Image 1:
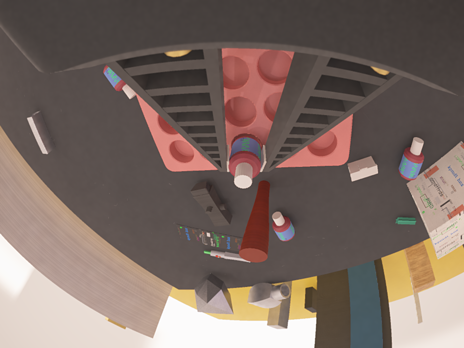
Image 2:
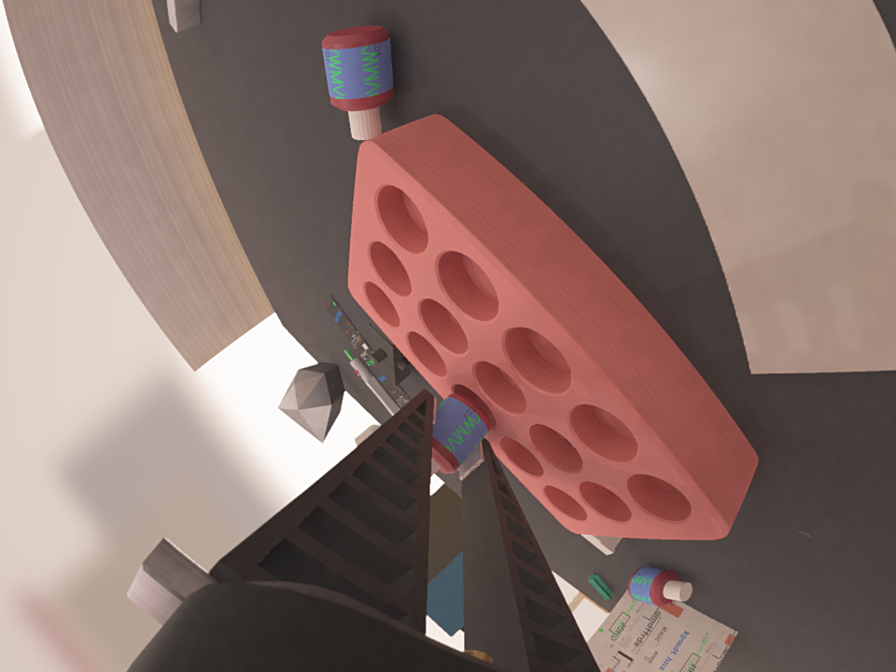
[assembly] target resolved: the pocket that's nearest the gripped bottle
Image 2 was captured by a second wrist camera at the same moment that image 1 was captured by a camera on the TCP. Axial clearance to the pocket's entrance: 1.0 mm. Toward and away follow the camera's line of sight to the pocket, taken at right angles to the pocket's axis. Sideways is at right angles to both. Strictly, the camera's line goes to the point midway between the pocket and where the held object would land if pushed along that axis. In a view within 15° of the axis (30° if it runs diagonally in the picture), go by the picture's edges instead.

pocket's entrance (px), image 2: (473, 407)
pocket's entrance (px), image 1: (246, 147)
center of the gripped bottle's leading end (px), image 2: (472, 409)
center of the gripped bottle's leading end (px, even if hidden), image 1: (246, 147)
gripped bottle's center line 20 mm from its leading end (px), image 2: (438, 447)
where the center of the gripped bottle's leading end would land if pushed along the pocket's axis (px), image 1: (246, 146)
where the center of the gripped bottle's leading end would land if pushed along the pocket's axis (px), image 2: (473, 407)
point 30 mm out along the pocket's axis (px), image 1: (239, 172)
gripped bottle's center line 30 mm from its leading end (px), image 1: (243, 173)
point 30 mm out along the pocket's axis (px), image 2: (416, 460)
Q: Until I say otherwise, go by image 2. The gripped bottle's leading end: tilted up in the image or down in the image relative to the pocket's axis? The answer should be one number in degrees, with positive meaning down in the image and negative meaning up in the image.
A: -5
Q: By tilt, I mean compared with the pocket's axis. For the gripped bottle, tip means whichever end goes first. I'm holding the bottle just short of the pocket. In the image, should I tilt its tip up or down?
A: Down
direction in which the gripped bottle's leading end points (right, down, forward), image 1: [0.11, -0.64, 0.76]
